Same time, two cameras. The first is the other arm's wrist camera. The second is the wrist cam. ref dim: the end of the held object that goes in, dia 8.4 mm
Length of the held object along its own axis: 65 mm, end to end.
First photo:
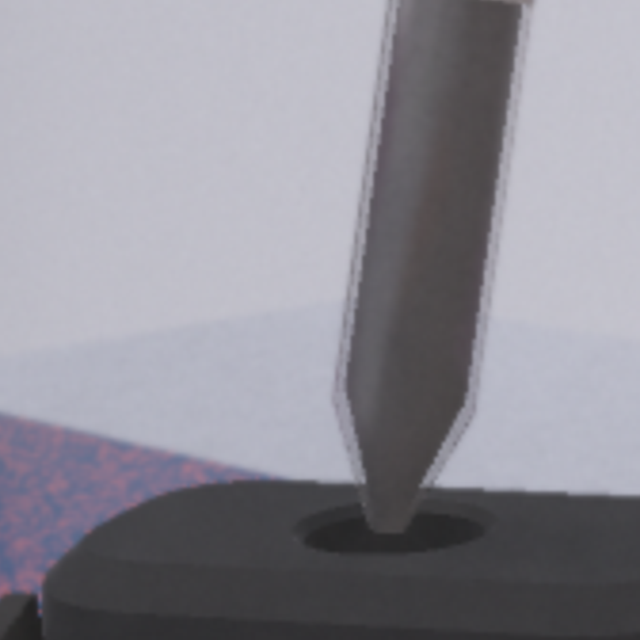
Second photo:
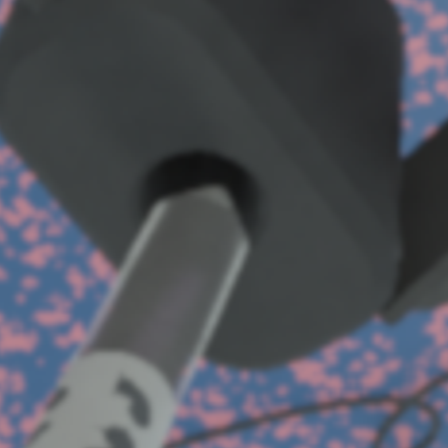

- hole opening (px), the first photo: (395, 525)
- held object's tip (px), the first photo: (386, 529)
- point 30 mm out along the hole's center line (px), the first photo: (391, 30)
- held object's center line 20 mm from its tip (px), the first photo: (433, 199)
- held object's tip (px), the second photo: (215, 198)
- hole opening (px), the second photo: (199, 207)
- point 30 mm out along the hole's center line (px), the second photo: (156, 423)
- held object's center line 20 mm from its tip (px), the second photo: (158, 315)
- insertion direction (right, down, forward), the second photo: [-0.01, -0.47, 0.88]
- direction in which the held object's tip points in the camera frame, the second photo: [0.11, -0.40, 0.91]
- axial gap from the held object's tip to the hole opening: 0.3 mm
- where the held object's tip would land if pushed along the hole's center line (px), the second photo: (216, 196)
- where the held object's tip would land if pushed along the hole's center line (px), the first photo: (386, 534)

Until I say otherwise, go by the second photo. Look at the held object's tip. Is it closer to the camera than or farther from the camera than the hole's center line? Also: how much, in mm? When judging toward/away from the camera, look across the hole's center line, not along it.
1.4 mm closer

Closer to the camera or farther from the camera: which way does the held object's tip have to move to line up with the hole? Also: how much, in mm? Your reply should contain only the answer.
1.4 mm farther

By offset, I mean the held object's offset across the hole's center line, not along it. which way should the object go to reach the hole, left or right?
left

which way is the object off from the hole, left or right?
right

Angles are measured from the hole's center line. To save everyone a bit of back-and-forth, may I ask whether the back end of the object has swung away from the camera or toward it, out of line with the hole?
Toward

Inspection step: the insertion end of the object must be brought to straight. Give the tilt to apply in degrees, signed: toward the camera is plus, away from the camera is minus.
3°

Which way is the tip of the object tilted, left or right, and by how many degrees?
Right, 8 degrees

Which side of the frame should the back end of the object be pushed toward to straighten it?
Right
